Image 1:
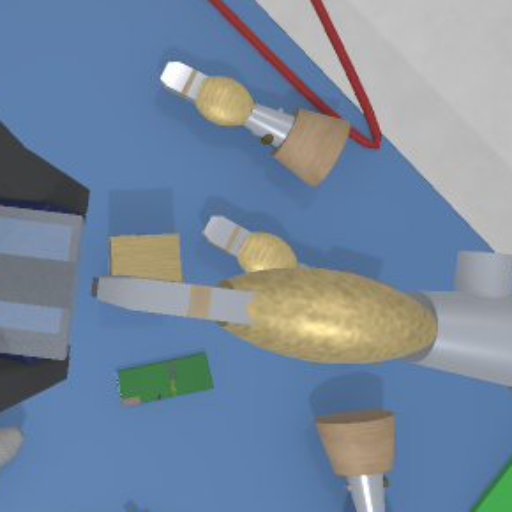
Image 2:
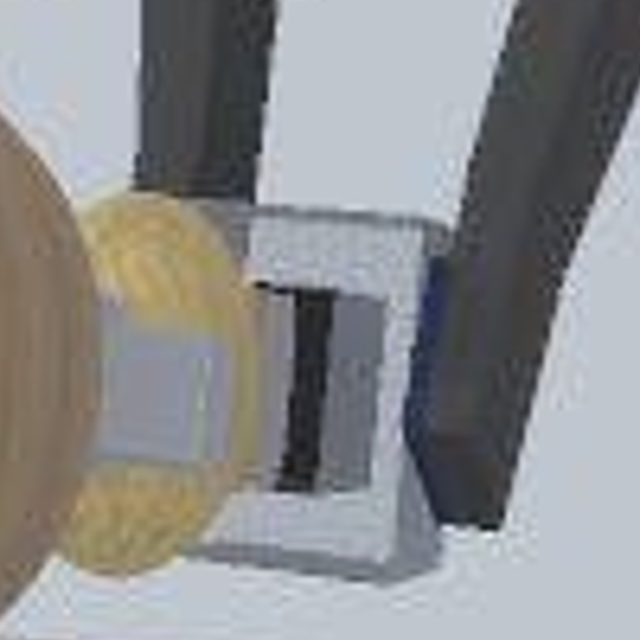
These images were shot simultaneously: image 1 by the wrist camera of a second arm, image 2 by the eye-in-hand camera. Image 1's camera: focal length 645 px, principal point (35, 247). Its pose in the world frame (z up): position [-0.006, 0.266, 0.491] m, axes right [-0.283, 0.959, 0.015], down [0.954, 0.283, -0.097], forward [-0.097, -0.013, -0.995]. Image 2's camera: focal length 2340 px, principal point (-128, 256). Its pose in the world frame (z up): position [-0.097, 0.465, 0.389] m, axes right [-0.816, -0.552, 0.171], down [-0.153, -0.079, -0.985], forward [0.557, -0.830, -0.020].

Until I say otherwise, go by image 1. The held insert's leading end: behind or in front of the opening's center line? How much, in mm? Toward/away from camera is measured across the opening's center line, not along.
0 mm

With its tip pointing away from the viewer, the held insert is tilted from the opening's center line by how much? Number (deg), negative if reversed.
0.1

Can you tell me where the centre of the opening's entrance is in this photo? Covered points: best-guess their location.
(69, 283)

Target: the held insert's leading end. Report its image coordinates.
(94, 287)

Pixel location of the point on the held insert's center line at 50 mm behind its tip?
(383, 322)

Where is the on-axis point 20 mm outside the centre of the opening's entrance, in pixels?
(185, 297)

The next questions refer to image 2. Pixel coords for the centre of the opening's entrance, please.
(284, 388)

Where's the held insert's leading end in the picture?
(270, 388)

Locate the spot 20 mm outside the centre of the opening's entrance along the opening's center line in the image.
(222, 386)

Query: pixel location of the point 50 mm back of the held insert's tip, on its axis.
(81, 382)

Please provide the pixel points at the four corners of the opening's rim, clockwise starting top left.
(252, 281), (335, 288), (315, 496), (233, 486)

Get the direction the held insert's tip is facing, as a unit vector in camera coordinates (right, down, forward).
[0.41, 0.06, 0.91]

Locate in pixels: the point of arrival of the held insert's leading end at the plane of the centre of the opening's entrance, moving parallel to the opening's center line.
(282, 388)

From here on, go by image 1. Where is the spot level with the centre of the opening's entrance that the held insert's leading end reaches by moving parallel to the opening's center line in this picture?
(69, 284)
